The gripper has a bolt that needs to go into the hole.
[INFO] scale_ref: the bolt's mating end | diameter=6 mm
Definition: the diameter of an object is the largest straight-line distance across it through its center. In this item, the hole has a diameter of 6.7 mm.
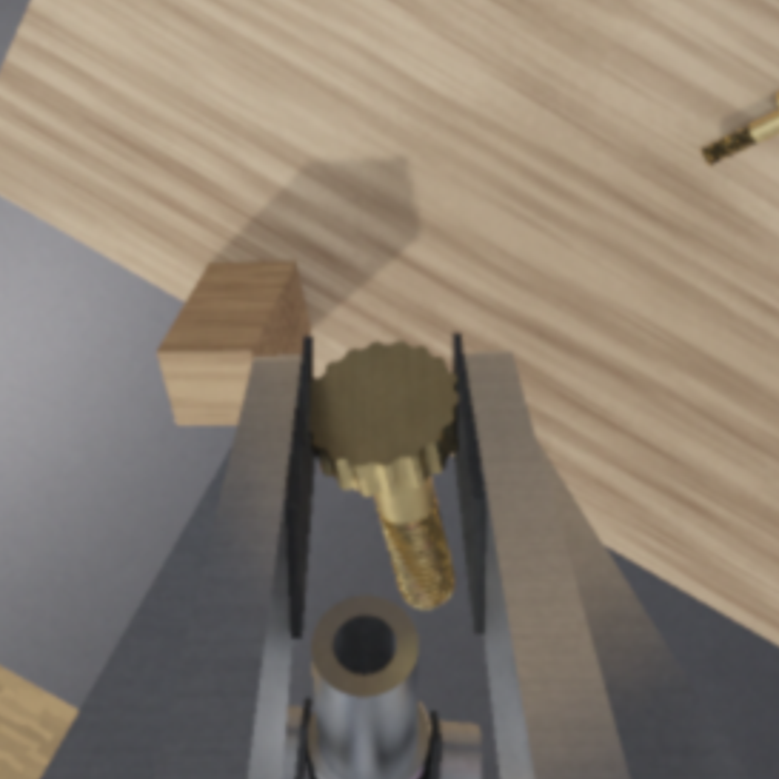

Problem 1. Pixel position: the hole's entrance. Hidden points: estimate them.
(364, 644)

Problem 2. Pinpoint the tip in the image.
(428, 584)

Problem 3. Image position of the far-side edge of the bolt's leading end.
(427, 559)

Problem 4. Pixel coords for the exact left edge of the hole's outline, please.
(332, 645)

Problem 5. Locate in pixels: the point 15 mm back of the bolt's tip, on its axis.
(404, 494)

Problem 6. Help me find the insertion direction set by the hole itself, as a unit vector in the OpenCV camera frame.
[0.01, 0.82, 0.57]

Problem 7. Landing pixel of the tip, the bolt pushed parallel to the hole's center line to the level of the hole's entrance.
(427, 621)

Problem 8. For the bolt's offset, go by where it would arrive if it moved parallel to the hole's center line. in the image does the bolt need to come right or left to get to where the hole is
left

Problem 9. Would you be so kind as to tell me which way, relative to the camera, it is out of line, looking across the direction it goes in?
Away from the camera

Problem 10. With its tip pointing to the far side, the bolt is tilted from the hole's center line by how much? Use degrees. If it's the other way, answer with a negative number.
0
